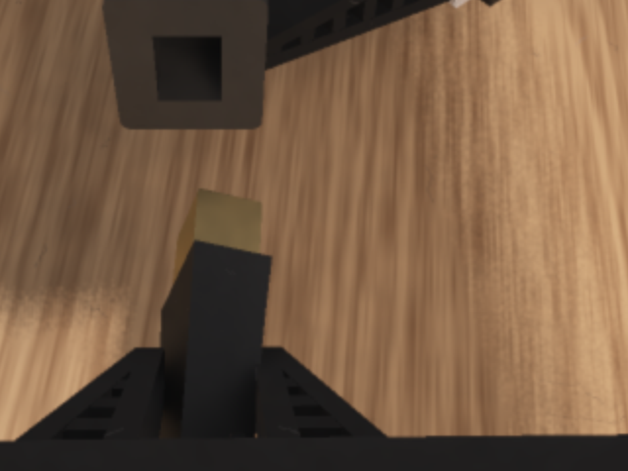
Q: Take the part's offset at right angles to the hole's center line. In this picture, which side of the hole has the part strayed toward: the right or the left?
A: It has strayed toward the right.

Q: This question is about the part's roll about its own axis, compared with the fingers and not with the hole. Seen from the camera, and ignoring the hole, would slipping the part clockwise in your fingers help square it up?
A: No

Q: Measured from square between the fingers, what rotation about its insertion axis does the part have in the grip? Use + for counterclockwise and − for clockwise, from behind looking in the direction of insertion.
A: -16°

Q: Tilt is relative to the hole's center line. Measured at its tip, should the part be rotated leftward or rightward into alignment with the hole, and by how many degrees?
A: Leftward, 4°

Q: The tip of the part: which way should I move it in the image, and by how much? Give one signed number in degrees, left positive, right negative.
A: 4°

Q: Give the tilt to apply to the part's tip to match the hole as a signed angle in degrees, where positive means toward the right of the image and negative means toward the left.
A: -4°

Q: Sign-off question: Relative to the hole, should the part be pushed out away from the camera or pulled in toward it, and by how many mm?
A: In toward the camera, 12.3 mm

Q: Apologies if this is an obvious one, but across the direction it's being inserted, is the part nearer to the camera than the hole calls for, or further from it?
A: further

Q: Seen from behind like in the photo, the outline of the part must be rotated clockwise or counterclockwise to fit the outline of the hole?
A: counterclockwise

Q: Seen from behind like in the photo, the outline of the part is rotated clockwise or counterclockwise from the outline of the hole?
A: clockwise
